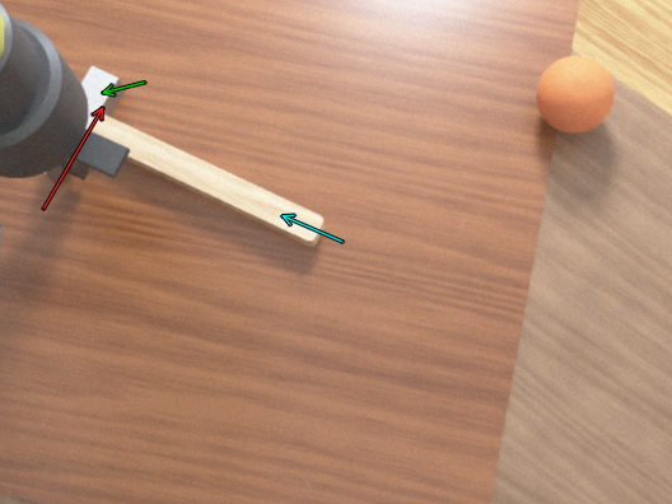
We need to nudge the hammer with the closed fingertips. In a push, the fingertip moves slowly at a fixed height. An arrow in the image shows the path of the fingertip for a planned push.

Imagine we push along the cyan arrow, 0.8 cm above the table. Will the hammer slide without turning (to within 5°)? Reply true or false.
true
